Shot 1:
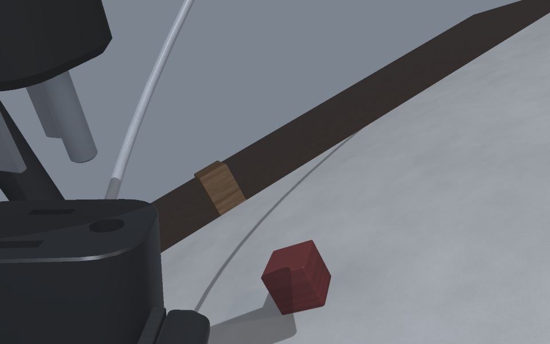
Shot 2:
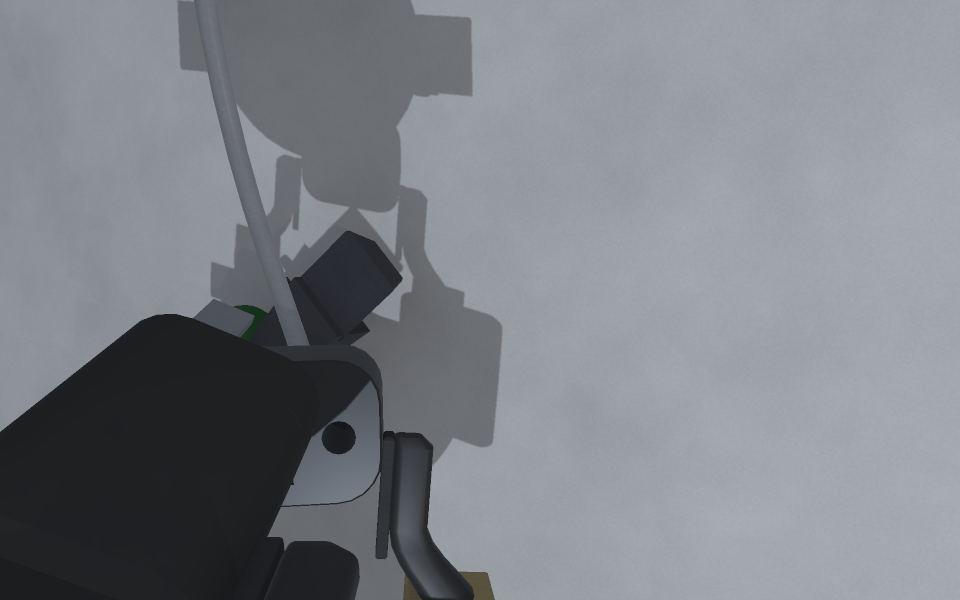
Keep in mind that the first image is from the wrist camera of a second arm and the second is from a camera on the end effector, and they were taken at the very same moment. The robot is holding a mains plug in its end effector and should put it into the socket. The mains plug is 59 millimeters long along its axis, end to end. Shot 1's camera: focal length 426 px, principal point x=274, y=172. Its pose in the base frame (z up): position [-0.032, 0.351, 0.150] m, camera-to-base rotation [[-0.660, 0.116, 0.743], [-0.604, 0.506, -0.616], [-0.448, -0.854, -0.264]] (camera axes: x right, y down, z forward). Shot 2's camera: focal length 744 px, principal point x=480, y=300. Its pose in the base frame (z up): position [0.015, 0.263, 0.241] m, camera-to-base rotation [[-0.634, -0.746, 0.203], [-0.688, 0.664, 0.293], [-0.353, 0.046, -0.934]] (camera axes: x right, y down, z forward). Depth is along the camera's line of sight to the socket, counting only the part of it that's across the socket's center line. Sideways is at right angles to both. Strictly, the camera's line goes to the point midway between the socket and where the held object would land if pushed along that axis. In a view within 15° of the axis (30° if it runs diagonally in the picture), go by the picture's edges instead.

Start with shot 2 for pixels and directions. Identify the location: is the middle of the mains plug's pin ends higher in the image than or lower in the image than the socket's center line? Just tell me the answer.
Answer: Higher
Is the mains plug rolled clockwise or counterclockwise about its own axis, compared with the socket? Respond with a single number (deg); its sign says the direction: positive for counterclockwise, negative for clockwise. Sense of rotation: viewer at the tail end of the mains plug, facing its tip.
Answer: -24
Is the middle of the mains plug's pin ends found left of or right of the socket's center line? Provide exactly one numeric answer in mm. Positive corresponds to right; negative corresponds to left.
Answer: -6.2
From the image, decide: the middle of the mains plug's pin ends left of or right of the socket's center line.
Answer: Left
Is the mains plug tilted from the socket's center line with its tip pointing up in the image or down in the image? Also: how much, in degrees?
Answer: 15° up
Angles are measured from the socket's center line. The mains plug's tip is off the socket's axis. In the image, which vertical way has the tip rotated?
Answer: Up
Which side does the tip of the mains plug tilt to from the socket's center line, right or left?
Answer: Right
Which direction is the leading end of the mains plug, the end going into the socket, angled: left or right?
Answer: right
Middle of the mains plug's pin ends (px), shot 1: x=59, y=155
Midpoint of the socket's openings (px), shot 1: x=68, y=226
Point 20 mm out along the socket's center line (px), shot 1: x=53, y=99
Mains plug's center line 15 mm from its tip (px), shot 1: x=26, y=77
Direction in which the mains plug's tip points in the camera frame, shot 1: [0.09, 0.85, 0.53]
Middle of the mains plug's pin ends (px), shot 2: x=252, y=360
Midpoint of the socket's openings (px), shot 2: x=302, y=439
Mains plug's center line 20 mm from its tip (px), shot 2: x=203, y=424
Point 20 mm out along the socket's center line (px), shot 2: x=285, y=476
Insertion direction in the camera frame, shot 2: [-0.12, -0.07, 0.99]
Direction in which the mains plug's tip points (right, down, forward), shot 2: [0.02, -0.33, 0.94]
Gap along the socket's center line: 8.0 mm
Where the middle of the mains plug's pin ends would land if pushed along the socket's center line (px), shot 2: x=261, y=352
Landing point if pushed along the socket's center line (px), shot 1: x=64, y=196
